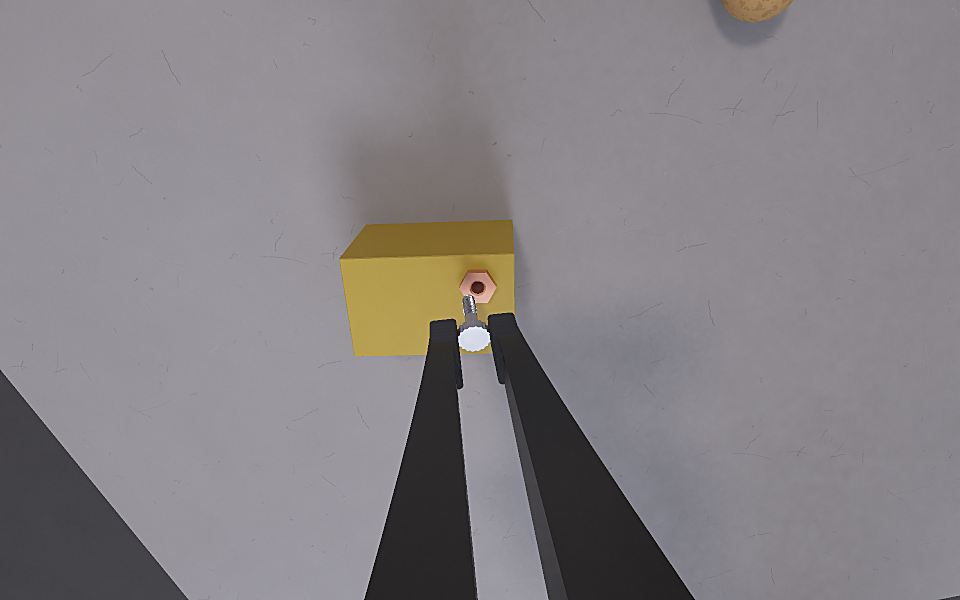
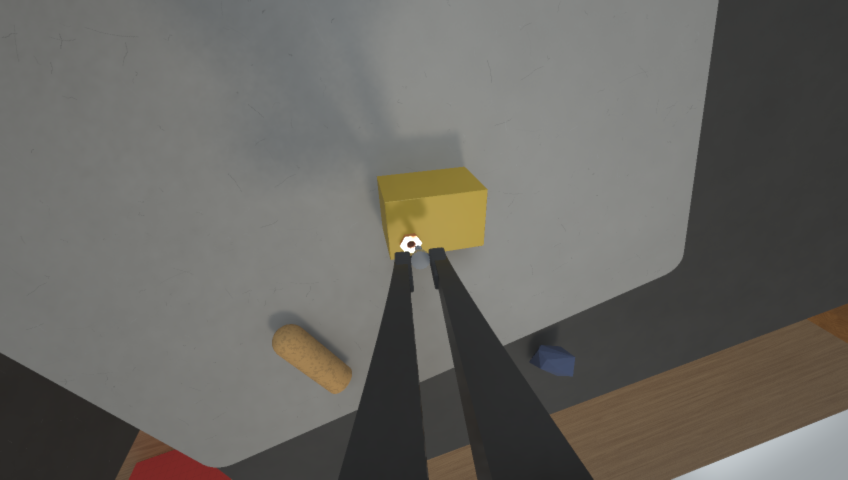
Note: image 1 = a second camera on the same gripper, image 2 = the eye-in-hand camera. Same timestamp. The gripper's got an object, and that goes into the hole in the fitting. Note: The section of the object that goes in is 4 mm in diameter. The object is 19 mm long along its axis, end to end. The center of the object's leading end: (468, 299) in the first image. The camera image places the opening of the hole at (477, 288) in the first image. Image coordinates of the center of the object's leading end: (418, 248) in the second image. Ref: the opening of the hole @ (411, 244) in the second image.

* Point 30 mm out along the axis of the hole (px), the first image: (473, 330)
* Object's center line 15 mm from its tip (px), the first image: (473, 330)
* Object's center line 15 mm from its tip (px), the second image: (420, 257)
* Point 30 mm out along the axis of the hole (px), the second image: (423, 276)
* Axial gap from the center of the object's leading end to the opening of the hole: 6 mm
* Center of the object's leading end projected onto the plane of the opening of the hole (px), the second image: (415, 242)
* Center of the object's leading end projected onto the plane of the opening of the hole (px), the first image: (469, 291)

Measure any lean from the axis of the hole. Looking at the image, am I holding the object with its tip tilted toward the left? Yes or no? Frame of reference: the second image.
No

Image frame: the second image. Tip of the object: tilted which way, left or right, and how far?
4° to the right

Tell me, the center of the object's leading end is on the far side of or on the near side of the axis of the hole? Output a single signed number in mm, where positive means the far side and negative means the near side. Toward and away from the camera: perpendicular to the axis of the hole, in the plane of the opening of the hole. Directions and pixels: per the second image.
0

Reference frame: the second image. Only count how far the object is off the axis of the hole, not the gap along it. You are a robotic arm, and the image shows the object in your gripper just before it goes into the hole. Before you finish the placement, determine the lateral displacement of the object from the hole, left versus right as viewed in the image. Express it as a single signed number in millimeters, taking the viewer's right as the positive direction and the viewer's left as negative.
+3 mm

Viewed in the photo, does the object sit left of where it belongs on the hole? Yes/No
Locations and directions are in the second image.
No

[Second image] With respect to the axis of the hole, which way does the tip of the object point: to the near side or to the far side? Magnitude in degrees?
Far side, 16°

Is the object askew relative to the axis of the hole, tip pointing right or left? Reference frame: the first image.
Left

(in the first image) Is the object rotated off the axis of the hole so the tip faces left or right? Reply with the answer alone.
Left

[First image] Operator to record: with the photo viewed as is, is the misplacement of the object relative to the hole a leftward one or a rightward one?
Leftward

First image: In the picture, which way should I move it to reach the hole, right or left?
right
